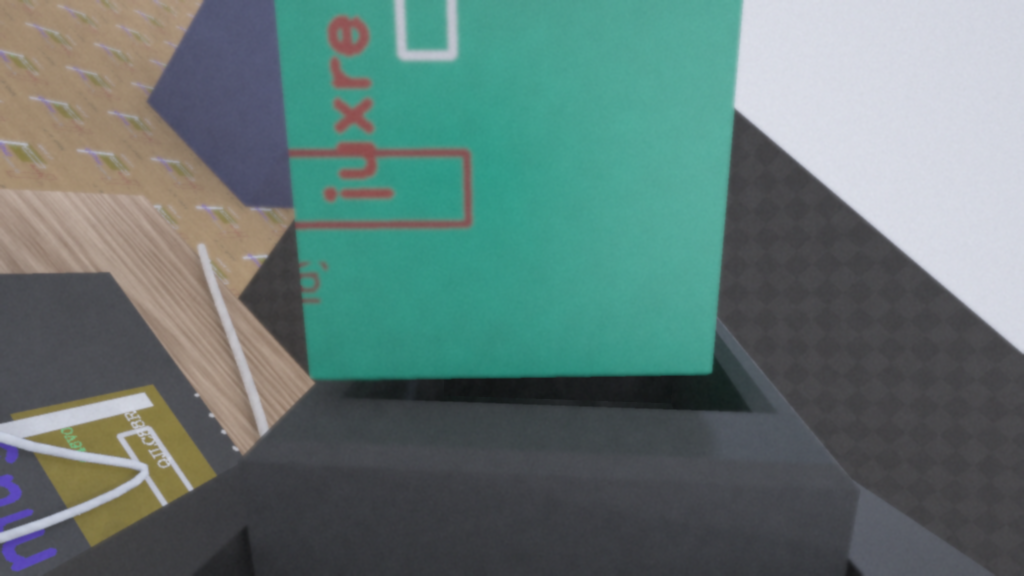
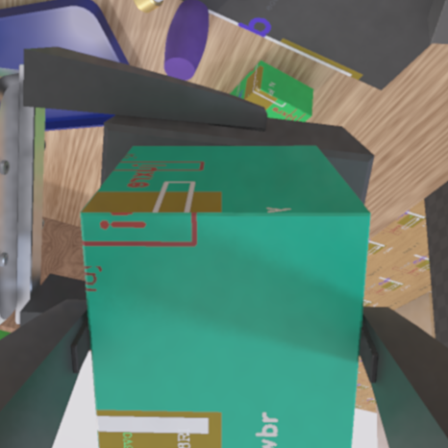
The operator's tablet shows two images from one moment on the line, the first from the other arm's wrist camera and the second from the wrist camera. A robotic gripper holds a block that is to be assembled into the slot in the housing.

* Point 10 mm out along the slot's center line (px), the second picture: [227, 266]
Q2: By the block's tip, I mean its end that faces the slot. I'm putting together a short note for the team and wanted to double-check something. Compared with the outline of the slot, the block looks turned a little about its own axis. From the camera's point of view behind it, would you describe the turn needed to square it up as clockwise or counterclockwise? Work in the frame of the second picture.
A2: Clockwise
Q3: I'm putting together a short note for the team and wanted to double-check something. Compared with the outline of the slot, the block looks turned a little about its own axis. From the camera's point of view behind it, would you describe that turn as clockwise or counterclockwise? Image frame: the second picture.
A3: Counterclockwise
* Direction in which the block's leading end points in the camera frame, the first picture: [0.00, 0.97, 0.24]
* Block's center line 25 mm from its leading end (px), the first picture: [507, 186]
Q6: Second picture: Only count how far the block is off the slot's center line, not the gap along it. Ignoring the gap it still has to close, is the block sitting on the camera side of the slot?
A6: Yes
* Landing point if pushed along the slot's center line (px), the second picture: [224, 228]
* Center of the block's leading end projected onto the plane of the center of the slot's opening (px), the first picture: [508, 335]
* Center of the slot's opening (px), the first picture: [555, 331]
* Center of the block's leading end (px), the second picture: [223, 231]
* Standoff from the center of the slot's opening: 3.0 mm
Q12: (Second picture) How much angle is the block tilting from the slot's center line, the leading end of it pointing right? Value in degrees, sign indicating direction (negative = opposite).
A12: -1.6
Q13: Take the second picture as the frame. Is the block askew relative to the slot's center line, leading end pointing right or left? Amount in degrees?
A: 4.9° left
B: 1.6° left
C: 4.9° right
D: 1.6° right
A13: B
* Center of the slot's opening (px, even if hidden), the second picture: [228, 254]
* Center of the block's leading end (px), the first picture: [508, 320]
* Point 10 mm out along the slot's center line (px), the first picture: [556, 281]
